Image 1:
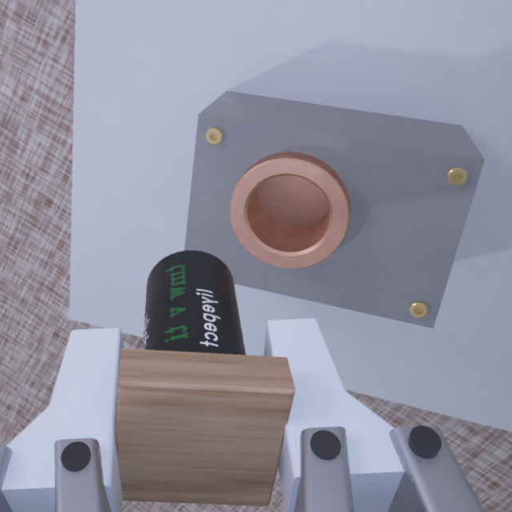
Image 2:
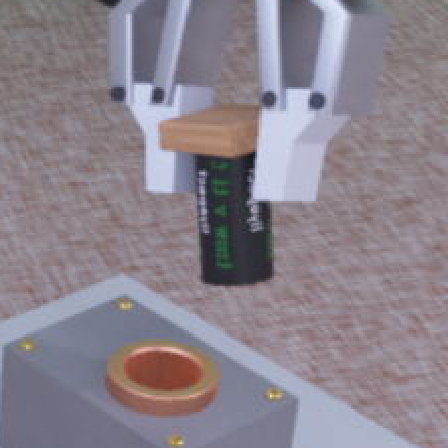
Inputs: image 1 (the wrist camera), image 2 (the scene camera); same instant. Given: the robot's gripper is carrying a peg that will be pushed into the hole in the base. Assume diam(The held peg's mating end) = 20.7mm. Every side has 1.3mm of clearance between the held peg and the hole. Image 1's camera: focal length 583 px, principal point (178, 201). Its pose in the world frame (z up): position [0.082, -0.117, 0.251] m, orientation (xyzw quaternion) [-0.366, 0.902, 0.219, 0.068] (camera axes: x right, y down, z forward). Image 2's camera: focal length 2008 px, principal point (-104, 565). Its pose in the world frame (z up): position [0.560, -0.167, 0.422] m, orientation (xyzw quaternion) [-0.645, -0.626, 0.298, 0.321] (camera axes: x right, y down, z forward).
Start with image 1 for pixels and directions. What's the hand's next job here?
Tilt the peg's rear end 18 degrees to the left, pivoting on its tip. Move the peg 15.4 mm to the right and 11.3 mm nearer to the camera. Then slide it straight in.
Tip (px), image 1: (190, 287)
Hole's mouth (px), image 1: (287, 215)
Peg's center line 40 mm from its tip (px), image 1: (197, 420)
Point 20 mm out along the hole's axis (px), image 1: (278, 245)
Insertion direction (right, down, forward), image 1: [0.28, -0.34, 0.90]
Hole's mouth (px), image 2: (162, 368)
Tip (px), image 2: (237, 276)
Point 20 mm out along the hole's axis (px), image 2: (169, 310)
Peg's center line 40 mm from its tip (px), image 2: (230, 137)
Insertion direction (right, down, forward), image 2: [-0.02, 0.79, 0.62]
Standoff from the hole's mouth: 37.1 mm
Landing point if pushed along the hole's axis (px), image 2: (222, 385)
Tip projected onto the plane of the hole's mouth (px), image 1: (223, 227)
